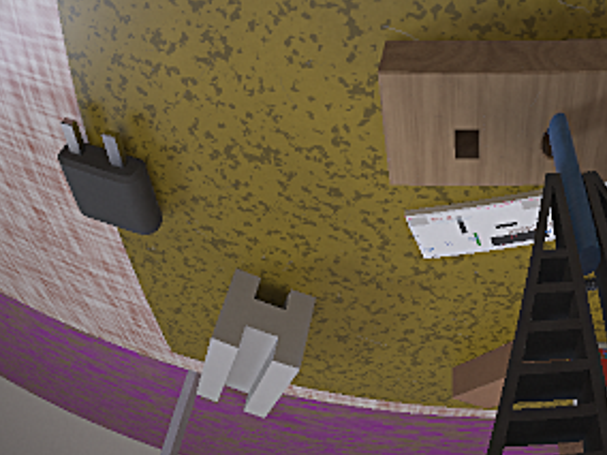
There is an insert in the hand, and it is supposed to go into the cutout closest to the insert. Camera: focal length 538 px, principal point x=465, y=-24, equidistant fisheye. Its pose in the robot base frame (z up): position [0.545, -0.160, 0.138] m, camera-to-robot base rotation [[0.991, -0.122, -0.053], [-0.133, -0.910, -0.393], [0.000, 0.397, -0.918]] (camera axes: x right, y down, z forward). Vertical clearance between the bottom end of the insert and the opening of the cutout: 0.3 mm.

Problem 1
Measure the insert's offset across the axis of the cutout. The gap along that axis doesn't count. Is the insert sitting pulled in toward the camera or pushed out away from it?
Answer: Pulled in toward the camera, 5.8 mm.
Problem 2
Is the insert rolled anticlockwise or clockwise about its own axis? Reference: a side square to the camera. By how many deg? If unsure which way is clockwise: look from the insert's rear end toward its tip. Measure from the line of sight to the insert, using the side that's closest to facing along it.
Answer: 15.3 deg clockwise
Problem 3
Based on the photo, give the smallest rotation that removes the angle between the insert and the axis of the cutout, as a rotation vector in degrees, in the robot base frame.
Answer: [1, 0, 0]
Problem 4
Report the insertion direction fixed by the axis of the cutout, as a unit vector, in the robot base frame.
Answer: [0.00, 0.00, -1.00]
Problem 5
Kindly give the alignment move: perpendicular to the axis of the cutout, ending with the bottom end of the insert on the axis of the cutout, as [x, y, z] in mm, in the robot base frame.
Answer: [-1.4, -6.0, 0.0]
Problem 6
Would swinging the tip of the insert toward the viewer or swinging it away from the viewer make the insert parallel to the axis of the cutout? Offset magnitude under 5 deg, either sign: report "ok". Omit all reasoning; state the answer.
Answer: ok
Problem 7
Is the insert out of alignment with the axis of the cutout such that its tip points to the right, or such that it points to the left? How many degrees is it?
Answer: 0.3 deg left
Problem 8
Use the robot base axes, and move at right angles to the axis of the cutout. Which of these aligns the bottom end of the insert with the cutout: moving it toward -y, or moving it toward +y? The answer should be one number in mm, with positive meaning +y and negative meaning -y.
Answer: -6.0
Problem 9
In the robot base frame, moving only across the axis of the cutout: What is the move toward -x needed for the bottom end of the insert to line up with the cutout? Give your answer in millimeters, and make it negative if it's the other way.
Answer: +1.4
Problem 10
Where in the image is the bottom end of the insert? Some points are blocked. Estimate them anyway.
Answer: x=558, y=127
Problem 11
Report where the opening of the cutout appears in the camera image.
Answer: x=554, y=143
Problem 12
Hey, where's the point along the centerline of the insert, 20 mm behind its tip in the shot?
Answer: x=568, y=174
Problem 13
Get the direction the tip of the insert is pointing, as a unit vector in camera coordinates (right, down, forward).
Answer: [0.00, -0.38, 0.92]
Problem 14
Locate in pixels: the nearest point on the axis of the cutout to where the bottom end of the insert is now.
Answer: x=554, y=143
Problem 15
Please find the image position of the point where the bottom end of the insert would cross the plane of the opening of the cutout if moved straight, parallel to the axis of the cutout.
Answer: x=558, y=127
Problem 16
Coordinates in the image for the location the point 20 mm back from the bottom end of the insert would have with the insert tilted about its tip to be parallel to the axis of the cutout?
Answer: x=568, y=175
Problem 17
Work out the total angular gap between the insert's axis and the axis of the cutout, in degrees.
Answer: 1.0
